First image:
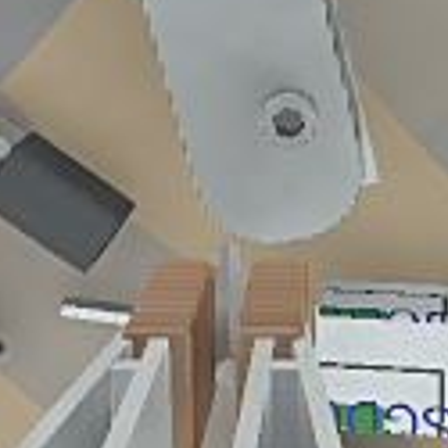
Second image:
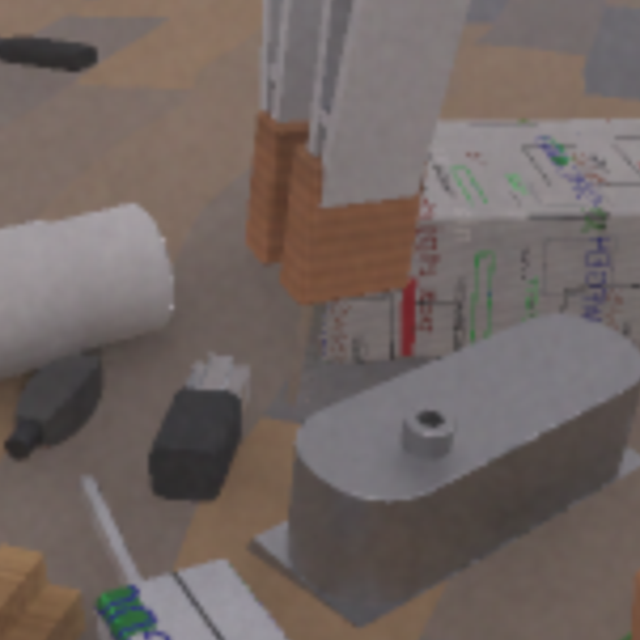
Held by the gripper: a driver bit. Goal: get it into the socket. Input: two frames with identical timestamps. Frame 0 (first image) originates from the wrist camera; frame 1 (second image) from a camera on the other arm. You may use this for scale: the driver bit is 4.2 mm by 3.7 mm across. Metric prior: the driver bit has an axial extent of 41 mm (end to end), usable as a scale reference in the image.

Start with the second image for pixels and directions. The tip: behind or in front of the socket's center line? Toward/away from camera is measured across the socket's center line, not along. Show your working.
The second image: tip at (297, 400), socket at (430, 418)
The first image: tip at (227, 255), socket at (288, 122)
Let g be the gap along the axis, d the offset away from the second image's camera, and s the offset to the right in the second image
s ≈ -22.1 mm
In the second image it looks -0.6 mm out along the axis: 0.81 g + 0.58 d + 0.03 s = -0.6
In the first image it looks -5.2 mm across the axis (right is positive): -0.93 d + 0.37 s = -5.2
Solving: g = 2.4 mm, d = -3.2 mm
So: In front
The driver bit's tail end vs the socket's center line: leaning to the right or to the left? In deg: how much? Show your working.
Tip at (297, 400)
10 mm back along its center line: (305, 353)
If it were straight, that would be at (301, 349)
The difference has a component of 4.6 px to the right
At about 6.31 px/mm, that's 4.6 / 6.31 = 0.7 mm
Its tail end leans asin(0.7 / 10) = 4° that way, so its tip points to the left
So: 4° right
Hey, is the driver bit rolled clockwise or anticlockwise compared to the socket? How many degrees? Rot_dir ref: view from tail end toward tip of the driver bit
Unclear from this view: somewhere between 39° clockwise and 8° clockwise. A closer look or another angle would help.
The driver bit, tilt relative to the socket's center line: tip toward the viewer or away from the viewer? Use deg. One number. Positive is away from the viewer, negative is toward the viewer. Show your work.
Tip at (297, 400)
10 mm back along its center line: (305, 353)
If it were straight, that would be at (301, 349)
The difference has a component of 2.7 px toward the viewer
At about 3.49 px/mm, that's 2.7 / 3.49 = 0.8 mm
Its tail end leans asin(0.8 / 10) = 5° that way, so its tip points away from the viewer
So: 5
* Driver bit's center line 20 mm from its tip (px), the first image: (228, 304)
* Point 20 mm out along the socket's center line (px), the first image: (281, 159)
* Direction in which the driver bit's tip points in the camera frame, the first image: [-0.11, -0.20, 0.97]
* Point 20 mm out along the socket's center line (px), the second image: (447, 316)
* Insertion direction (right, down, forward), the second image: [-0.11, 0.82, 0.56]
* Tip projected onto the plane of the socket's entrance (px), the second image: (295, 412)
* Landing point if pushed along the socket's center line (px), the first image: (229, 249)
